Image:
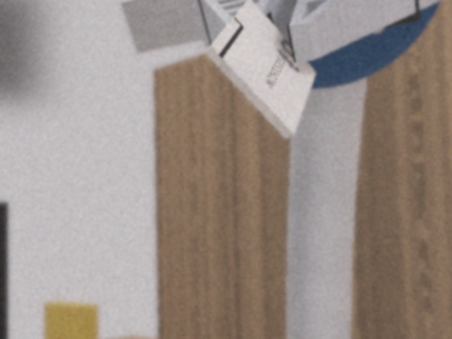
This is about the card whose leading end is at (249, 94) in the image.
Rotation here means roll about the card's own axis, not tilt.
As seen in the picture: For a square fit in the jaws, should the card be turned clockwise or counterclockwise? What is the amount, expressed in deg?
Clockwise, 30 degrees
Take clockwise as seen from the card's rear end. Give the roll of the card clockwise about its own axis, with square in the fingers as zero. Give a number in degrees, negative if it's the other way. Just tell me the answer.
+30
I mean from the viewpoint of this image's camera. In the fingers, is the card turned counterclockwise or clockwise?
Counterclockwise
